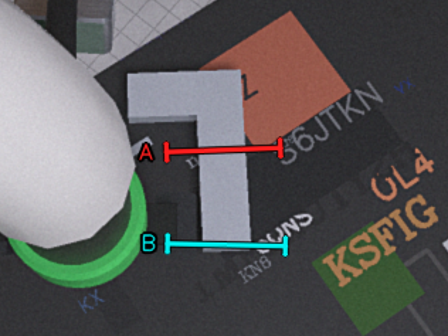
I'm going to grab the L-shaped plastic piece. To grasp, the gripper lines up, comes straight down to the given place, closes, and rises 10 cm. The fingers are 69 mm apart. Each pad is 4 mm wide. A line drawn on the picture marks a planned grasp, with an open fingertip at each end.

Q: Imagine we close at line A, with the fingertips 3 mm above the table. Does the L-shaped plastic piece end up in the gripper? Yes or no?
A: Yes
